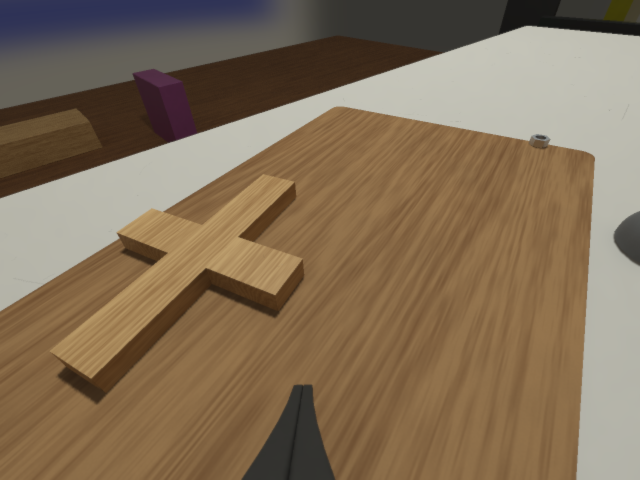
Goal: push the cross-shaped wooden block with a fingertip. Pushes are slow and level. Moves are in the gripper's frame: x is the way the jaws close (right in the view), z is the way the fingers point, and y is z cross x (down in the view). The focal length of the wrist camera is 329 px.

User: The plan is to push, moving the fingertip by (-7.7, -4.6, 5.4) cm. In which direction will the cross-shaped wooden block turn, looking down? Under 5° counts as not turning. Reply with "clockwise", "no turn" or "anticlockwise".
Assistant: clockwise
